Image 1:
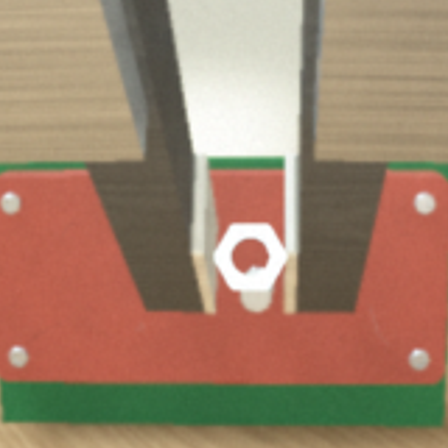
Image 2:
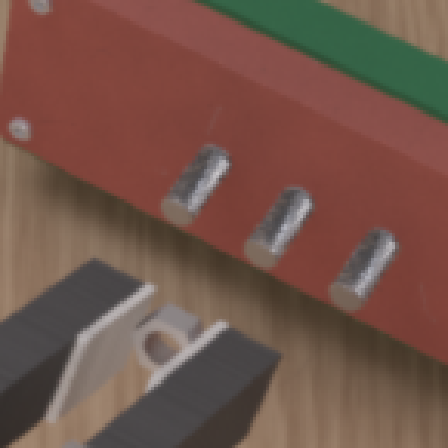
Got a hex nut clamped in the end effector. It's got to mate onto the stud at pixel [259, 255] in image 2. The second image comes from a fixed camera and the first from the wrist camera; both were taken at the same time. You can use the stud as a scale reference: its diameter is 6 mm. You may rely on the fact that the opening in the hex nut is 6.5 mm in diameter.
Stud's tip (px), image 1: (256, 297)
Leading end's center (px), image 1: (250, 258)
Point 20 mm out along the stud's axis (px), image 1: (253, 323)
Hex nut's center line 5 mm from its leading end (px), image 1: (250, 256)
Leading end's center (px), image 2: (177, 332)
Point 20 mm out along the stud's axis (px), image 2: (199, 338)
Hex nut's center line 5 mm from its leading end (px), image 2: (163, 349)
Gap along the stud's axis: 31.0 mm
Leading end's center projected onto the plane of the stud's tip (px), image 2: (272, 202)
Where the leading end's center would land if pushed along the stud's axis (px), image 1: (255, 226)

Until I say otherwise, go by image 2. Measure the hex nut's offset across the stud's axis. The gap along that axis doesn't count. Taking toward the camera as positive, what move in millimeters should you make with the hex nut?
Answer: -13.3 mm

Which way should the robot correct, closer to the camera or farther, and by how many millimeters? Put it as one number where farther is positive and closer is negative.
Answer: +13.3 mm

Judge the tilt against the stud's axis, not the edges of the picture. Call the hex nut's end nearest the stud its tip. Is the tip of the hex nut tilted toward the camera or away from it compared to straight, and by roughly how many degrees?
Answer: Away from the camera, 14°

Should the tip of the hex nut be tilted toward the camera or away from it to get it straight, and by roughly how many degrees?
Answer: Toward the camera, 14°

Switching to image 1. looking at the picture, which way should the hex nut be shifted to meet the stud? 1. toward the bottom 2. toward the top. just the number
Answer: 1

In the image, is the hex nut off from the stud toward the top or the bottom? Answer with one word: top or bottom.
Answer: top
